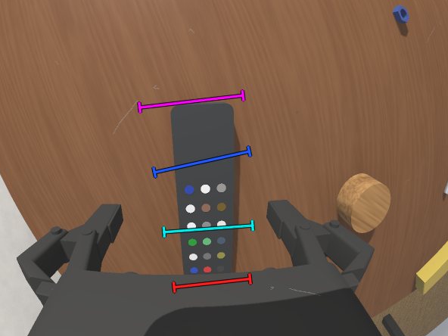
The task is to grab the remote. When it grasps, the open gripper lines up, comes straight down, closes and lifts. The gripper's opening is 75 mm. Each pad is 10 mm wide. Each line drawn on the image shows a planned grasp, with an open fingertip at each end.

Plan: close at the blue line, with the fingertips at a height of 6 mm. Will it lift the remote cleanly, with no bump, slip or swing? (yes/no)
yes
